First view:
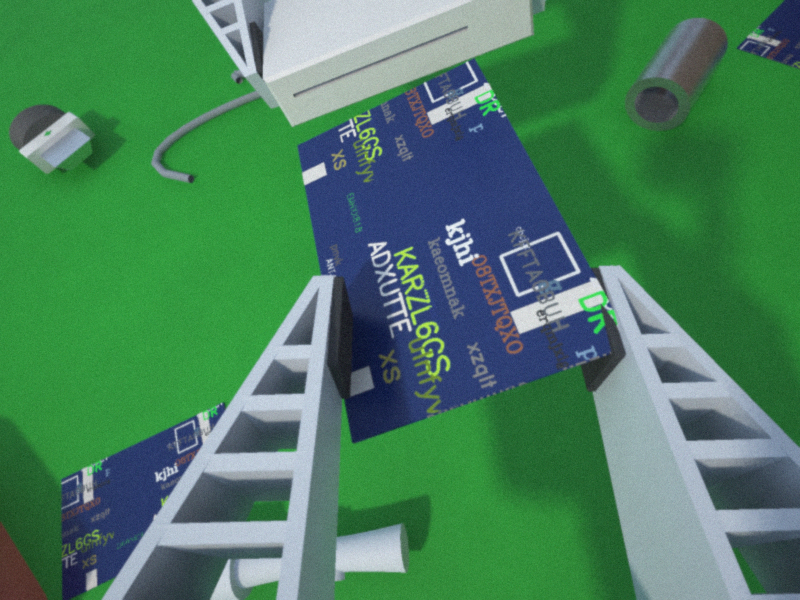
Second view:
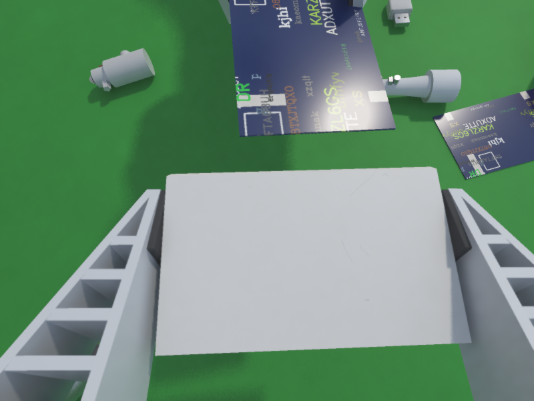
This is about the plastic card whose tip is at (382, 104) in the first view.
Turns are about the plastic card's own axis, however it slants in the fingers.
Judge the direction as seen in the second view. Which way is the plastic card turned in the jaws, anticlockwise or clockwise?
Clockwise

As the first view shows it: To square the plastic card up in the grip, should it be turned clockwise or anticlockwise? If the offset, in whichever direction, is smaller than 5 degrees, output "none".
Clockwise

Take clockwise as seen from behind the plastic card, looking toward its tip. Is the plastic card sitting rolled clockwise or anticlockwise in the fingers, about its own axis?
Anticlockwise

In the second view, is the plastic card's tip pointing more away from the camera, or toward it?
Toward

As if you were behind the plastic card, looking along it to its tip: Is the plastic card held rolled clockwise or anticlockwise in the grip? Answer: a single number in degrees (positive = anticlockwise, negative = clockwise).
18
